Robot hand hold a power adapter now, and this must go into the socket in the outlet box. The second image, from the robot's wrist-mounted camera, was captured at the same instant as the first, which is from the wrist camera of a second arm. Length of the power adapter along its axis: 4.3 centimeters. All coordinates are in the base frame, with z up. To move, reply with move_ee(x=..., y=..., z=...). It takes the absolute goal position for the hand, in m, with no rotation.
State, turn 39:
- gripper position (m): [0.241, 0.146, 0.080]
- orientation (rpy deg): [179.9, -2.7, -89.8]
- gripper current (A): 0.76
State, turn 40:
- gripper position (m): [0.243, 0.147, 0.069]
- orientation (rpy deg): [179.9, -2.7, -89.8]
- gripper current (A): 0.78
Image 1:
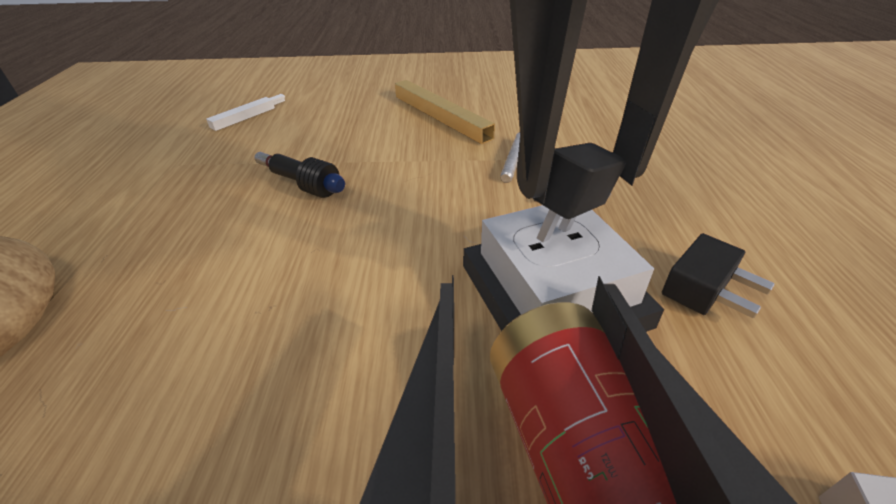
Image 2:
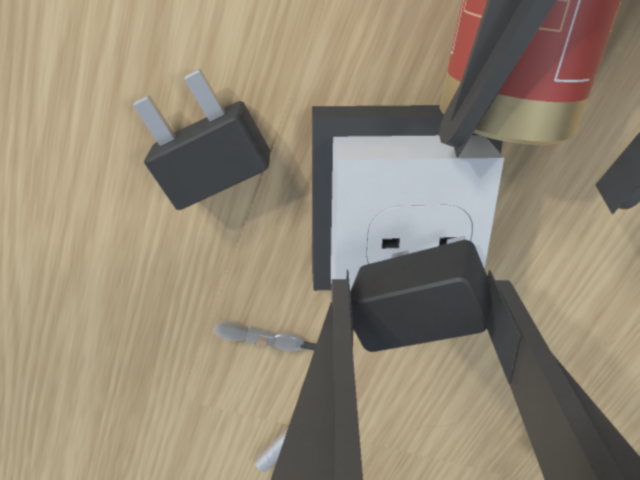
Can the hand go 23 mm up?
move_ee(x=0.243, y=0.147, z=0.092)

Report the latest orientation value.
[179.9, -2.7, -89.8]

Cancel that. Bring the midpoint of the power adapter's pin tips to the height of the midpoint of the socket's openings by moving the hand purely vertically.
move_ee(x=0.243, y=0.147, z=0.063)
